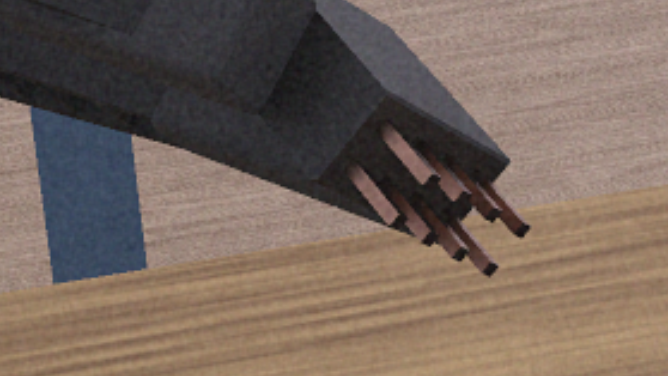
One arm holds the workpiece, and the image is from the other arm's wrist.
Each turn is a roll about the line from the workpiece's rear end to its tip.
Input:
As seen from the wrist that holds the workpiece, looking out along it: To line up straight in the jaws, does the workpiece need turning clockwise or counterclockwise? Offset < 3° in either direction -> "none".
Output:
counterclockwise
